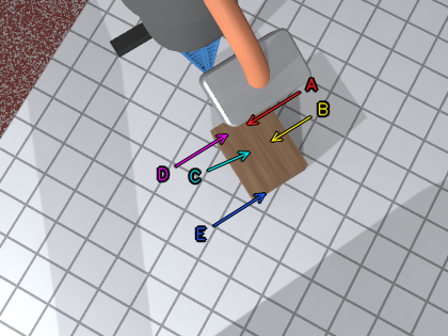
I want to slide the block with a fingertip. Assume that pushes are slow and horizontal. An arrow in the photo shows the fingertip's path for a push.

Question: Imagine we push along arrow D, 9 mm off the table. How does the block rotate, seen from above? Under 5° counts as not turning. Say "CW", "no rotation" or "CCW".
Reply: CW
